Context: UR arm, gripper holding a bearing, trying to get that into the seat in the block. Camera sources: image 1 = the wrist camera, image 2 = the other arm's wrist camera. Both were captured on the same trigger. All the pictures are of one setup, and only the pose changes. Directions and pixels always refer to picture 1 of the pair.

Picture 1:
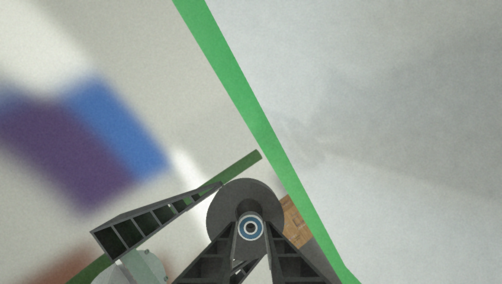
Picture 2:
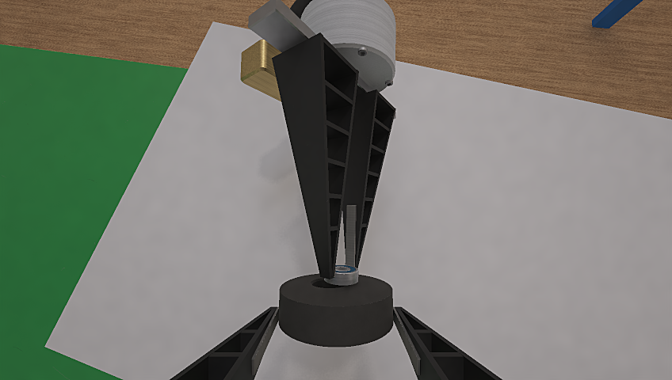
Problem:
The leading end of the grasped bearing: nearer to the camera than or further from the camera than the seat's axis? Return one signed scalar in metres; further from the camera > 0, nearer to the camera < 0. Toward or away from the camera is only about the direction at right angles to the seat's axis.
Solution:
0.0076
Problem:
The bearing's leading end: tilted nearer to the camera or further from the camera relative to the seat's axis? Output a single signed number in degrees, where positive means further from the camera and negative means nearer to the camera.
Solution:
-3
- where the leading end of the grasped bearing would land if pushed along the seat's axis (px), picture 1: (250, 222)
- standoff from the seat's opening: 0.0026 m

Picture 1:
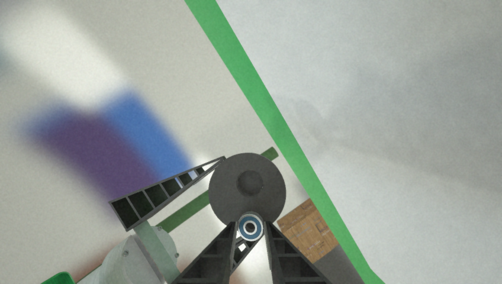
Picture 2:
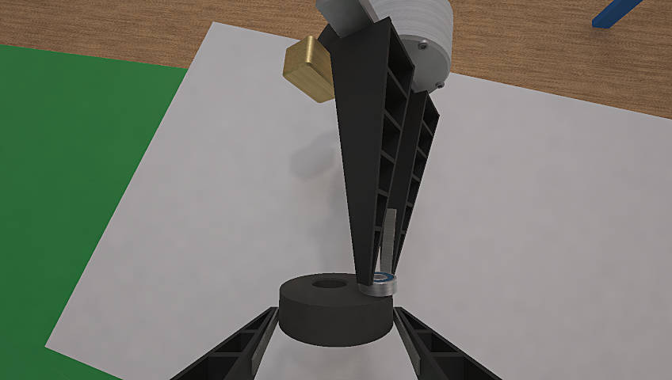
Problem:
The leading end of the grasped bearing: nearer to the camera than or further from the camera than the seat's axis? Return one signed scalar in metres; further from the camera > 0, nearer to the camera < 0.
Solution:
0.0289
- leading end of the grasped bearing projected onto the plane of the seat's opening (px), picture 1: (251, 223)
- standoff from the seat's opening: 0.0015 m

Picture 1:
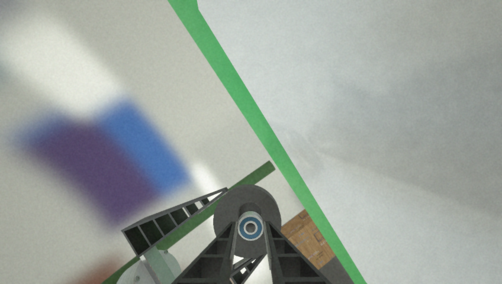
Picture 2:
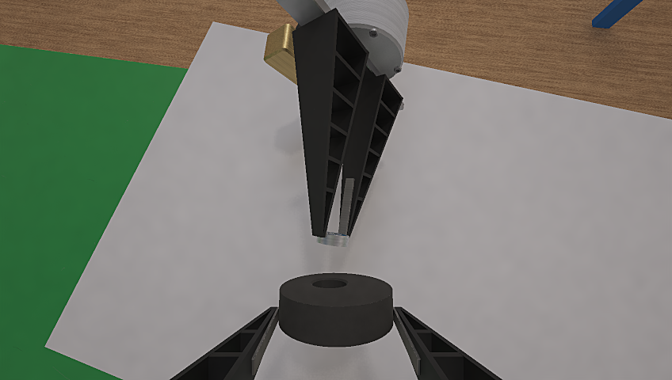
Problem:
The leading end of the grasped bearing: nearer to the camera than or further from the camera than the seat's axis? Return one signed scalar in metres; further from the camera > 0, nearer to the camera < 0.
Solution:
-0.0006
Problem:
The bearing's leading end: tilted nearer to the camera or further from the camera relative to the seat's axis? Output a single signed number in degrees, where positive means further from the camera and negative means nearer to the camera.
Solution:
-6
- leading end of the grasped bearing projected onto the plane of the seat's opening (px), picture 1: (252, 214)
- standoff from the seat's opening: 0.0220 m

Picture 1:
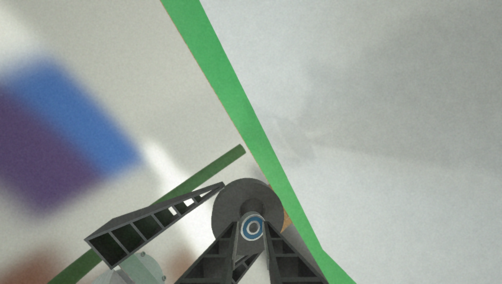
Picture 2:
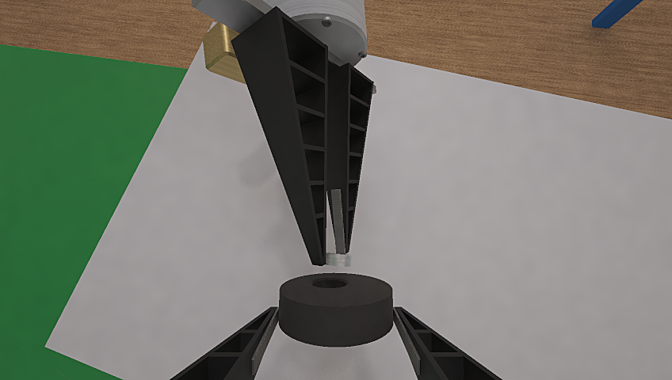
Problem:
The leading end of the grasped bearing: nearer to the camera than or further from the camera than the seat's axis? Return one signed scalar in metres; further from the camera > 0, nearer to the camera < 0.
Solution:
0.0038
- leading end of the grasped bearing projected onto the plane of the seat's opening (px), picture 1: (248, 217)
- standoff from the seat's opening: 0.0111 m
